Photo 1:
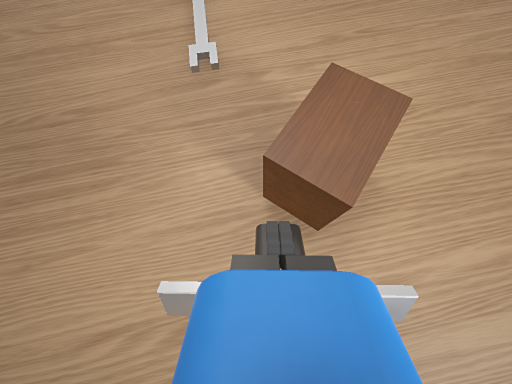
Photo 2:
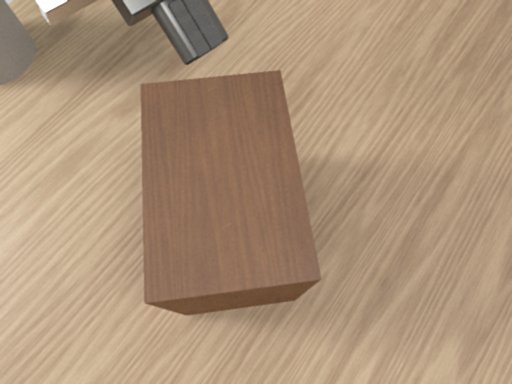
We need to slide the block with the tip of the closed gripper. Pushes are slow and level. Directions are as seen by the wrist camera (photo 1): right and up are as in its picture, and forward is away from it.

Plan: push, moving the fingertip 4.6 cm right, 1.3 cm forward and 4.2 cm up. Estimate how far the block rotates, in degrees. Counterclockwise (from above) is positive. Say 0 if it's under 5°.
23
